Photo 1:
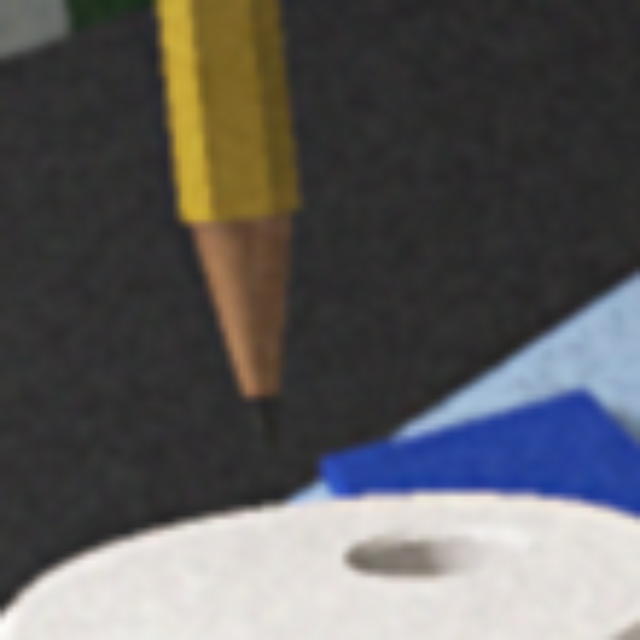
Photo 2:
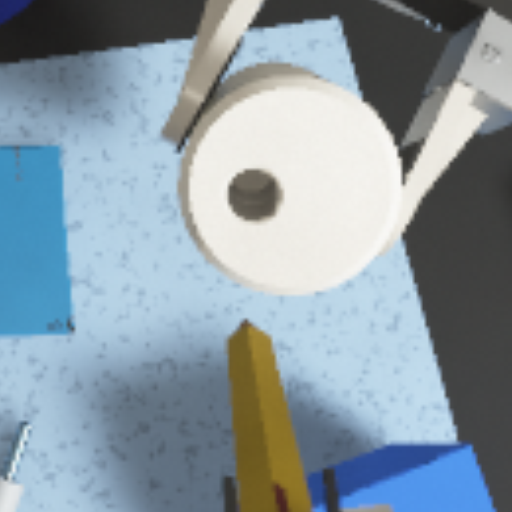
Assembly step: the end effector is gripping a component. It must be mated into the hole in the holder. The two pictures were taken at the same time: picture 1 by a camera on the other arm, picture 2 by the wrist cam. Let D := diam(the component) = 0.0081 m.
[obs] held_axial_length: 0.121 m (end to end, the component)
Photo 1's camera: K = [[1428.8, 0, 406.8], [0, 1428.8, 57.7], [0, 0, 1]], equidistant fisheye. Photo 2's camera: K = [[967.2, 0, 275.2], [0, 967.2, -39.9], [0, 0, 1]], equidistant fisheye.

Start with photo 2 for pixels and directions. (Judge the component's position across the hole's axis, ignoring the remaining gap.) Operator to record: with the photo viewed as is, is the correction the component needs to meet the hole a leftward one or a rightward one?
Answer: Rightward
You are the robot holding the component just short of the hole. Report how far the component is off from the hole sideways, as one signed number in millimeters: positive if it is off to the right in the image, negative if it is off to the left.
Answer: -1.5 mm
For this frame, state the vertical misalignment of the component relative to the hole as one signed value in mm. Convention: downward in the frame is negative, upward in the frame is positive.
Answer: -22.3 mm
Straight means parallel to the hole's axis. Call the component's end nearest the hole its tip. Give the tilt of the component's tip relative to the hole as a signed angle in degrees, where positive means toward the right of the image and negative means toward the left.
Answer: -2°
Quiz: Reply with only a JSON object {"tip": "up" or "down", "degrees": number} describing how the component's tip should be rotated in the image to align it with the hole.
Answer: {"tip": "up", "degrees": 2}
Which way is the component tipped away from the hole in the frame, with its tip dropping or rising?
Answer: dropping
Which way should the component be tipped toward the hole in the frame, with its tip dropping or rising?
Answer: rising
